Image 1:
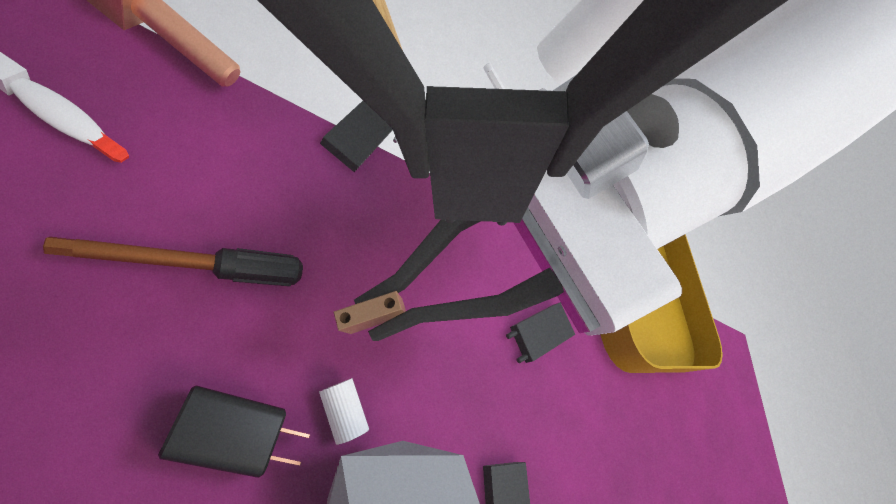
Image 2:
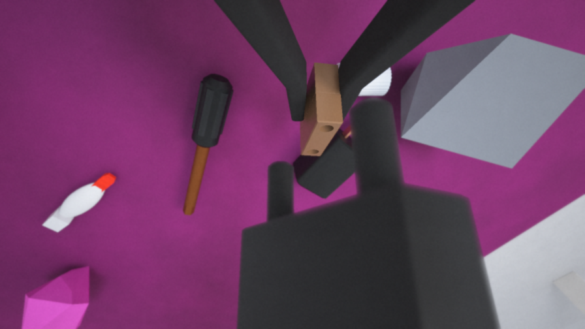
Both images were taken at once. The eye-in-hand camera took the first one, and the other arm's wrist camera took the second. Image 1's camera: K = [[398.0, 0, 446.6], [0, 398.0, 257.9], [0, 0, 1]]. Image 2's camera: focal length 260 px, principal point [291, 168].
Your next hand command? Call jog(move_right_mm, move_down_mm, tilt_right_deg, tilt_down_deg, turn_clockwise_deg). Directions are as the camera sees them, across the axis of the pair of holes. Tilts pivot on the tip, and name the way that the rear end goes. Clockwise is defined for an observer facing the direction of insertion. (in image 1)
jog(-47.1, 32.7, 0, 0, -21)
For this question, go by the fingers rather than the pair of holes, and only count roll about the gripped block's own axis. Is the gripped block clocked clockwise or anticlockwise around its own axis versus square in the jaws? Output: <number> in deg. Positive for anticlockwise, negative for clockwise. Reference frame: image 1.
-3
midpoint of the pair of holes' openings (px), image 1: [367, 310]
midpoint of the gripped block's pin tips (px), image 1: [475, 219]
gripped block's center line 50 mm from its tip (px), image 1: [487, 158]
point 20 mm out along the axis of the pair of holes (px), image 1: [357, 304]
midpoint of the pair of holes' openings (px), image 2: [319, 141]
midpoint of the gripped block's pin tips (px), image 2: [314, 142]
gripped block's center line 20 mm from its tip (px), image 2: [321, 301]
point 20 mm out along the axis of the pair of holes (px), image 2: [321, 192]
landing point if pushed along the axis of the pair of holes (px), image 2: [308, 1]
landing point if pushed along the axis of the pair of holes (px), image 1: [472, 239]
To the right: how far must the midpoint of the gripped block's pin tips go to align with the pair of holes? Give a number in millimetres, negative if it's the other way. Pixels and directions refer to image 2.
0.9
